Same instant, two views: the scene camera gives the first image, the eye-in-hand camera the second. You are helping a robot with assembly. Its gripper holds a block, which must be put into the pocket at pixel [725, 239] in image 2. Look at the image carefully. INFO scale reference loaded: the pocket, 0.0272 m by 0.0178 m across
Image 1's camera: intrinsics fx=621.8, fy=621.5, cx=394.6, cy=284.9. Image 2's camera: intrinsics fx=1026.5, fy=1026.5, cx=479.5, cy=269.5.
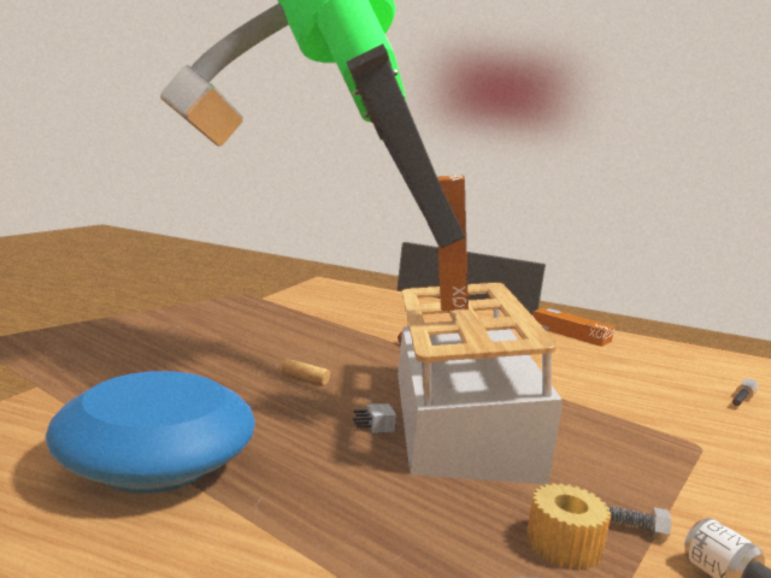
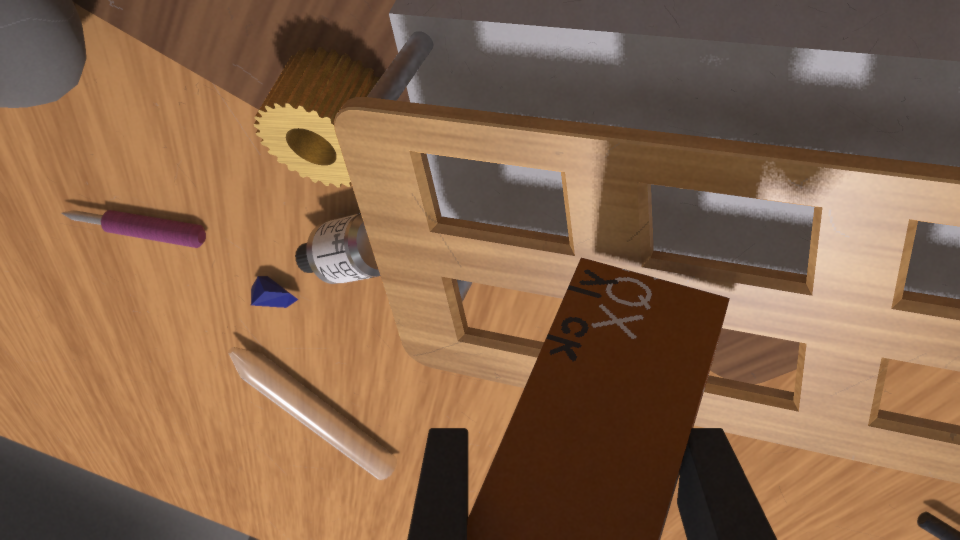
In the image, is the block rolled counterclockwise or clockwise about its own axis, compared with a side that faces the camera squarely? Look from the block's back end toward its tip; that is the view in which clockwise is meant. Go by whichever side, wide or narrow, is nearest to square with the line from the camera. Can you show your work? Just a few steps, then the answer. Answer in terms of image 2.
Across its tip, its midline runs from (583, 286) to (718, 324)
Square to the camera, that would run from (584, 281) to (716, 329)
So it's rolled about 6° counterclockwise
So: Counterclockwise

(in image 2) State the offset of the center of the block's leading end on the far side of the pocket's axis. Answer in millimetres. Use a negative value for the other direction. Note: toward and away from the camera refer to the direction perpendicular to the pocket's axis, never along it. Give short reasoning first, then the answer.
Image 2: tip at (649, 305), pocket at (725, 239)
Image 1: tip at (454, 304), pocket at (437, 314)
Let g be the gap along the axis, d the offset away from image 2's camera, and s the offset to the right in image 2
s ≈ -8.6 mm
In image 2 it looks 14.7 mm out along the axis: 0.71 g + 0.7 d + 0.02 s = 14.7
In image 1 it looks 11.0 mm across the axis (right is positive): 0.99 d + 0.13 s = 11.0
Solving: g = 8.9 mm, d = 12.2 mm
So: 12.2

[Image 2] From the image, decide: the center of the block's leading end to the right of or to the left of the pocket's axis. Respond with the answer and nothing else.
Left

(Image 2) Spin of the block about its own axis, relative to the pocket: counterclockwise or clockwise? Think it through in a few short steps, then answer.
Across its tip, its midline runs from (583, 286) to (718, 324)
Matched to the pocket, that would run from (583, 293) to (719, 317)
So it's rolled about 9° clockwise
So: Clockwise

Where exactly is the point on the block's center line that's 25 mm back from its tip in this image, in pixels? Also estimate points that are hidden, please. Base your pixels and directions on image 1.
(453, 264)

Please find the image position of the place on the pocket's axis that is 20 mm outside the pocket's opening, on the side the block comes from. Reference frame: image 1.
(435, 283)

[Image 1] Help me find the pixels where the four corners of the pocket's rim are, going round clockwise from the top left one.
(421, 309), (448, 307), (454, 320), (425, 322)

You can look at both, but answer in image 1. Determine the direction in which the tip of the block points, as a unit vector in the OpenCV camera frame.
[0.06, 0.97, 0.24]

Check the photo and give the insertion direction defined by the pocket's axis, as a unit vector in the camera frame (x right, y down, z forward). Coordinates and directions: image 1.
[0.06, 0.97, 0.24]

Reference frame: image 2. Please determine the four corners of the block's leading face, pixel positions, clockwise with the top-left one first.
(585, 258), (725, 296), (711, 350), (580, 312)

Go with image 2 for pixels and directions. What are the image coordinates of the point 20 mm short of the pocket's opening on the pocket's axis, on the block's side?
(698, 326)

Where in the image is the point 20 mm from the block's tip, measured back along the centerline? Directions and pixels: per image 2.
(617, 394)

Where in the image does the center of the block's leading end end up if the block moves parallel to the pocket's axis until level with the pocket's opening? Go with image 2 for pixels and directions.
(662, 269)

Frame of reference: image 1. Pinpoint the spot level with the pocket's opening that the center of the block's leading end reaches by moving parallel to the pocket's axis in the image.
(455, 318)

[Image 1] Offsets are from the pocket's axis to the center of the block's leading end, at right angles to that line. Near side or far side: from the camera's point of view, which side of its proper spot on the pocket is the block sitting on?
Near side

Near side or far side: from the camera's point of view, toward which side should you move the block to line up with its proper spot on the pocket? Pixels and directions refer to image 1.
Far side
